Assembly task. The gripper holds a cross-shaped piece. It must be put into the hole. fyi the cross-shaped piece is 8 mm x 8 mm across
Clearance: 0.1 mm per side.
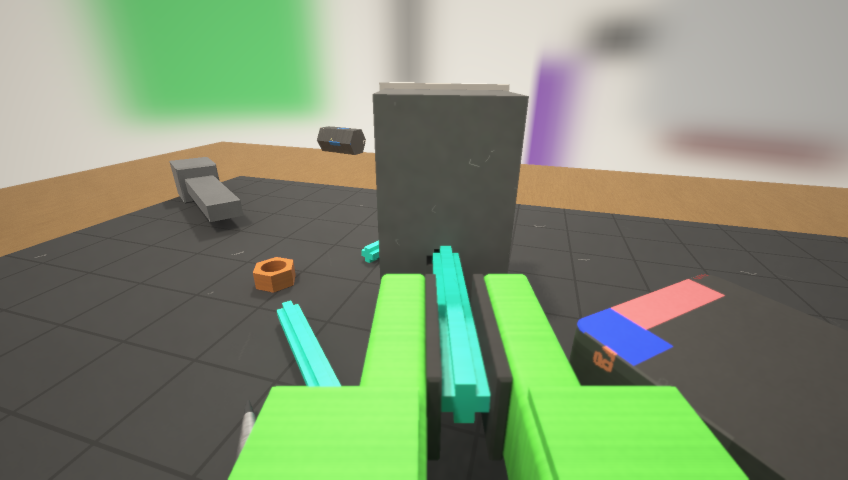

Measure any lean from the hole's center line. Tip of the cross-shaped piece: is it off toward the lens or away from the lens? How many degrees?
Away from the lens, 4.5°
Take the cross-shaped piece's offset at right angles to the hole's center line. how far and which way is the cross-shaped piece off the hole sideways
2 mm right
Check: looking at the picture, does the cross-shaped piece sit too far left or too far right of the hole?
Too far right
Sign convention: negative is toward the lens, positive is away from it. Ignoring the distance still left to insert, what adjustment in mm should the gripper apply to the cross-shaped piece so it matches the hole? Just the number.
1
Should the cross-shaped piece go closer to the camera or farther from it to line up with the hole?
Farther
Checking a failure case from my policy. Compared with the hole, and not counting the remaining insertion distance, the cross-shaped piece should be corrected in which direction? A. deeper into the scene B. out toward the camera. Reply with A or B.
A
